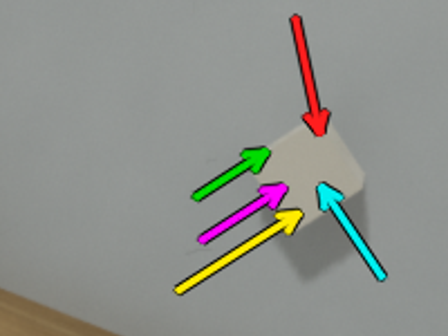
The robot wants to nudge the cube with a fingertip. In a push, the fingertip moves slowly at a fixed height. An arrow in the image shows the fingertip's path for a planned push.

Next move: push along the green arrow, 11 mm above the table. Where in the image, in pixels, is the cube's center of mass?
[308, 169]

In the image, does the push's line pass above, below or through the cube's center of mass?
Above it

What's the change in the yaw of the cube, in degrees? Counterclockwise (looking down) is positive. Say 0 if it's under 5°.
-32
